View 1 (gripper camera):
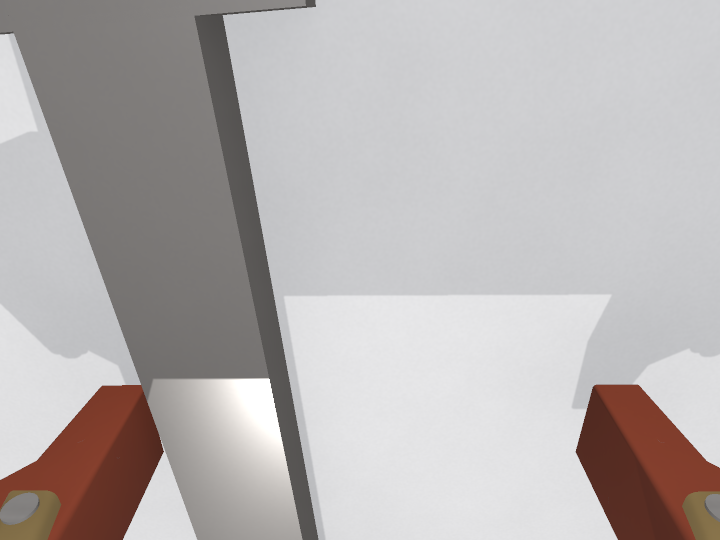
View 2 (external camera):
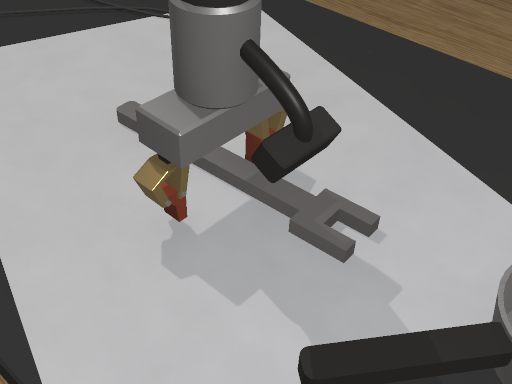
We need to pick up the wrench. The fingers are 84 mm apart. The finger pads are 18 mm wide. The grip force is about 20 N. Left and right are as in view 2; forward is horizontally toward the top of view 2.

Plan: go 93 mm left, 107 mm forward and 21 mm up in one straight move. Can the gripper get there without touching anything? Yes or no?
Yes
